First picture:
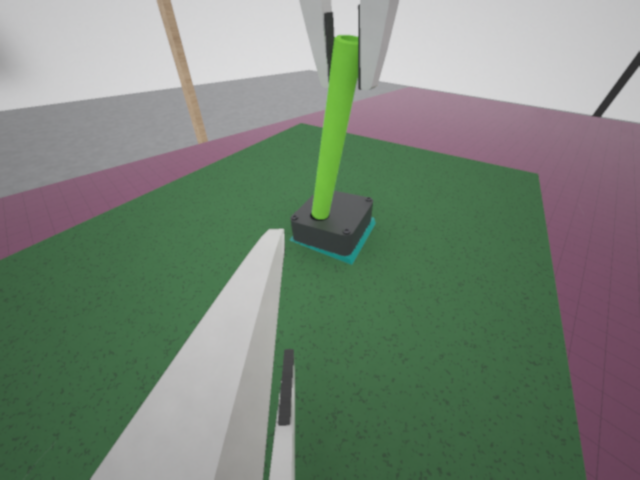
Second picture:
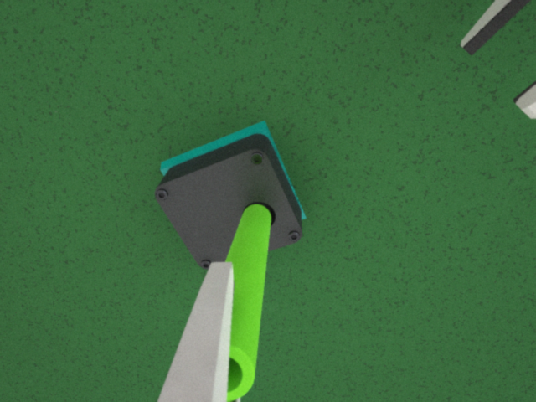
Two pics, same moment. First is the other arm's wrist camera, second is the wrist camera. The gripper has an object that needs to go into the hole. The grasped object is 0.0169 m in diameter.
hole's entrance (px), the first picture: (319, 215)
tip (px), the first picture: (320, 212)
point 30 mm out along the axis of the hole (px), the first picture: (318, 187)
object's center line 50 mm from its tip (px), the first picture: (327, 170)
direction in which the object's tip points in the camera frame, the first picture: [-0.08, 0.62, 0.78]
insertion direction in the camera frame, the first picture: [0.07, 0.77, 0.63]
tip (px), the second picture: (256, 218)
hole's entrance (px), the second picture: (258, 216)
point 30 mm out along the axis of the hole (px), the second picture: (254, 246)
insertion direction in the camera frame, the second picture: [0.05, -0.49, 0.87]
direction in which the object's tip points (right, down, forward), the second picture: [0.04, -0.24, 0.97]
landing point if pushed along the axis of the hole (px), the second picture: (256, 216)
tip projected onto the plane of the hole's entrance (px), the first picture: (320, 214)
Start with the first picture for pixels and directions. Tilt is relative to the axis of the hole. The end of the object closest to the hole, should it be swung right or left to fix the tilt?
It should be swung right.
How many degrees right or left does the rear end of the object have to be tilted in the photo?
9° left.
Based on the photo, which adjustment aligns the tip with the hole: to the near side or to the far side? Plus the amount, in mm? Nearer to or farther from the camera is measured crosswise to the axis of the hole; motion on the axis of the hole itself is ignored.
near side, 0.7 mm
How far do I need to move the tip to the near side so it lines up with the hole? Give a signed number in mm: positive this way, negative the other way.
+0.7
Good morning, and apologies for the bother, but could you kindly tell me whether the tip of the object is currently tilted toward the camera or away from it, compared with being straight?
Away
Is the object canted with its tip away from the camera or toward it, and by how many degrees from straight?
Tip away from the camera, 13°
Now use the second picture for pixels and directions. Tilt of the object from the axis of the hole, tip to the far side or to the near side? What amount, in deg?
far side, 16°
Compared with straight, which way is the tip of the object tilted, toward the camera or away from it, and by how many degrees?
Away from the camera, 16°
